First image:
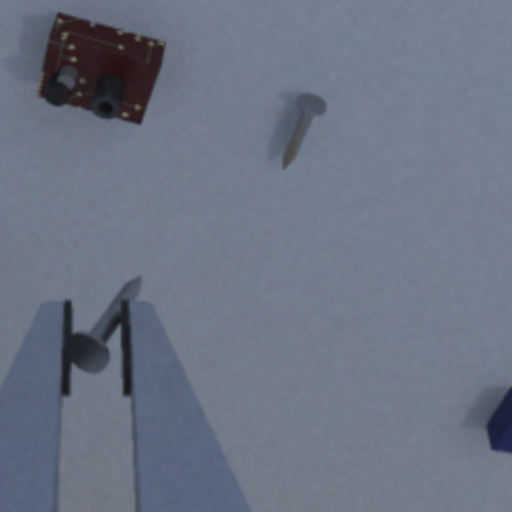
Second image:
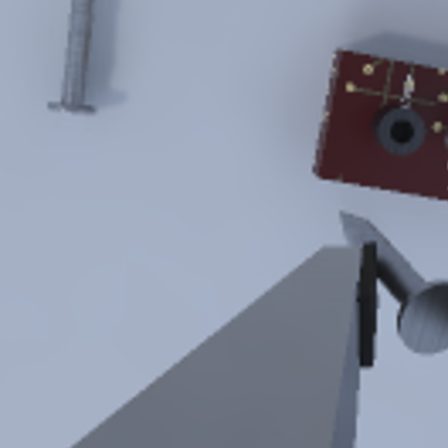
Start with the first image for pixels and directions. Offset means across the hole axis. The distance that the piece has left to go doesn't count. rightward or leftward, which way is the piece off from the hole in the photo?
rightward
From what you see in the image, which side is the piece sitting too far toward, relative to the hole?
The right
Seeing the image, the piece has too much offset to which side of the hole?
The right
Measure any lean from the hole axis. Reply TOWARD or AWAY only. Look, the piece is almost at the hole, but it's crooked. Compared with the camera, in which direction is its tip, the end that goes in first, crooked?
AWAY
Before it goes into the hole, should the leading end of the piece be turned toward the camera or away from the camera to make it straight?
toward
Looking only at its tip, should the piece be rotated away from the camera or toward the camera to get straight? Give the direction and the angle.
Toward the camera, 15°
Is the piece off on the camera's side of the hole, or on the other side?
the camera's side
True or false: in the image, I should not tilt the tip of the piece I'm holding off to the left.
False
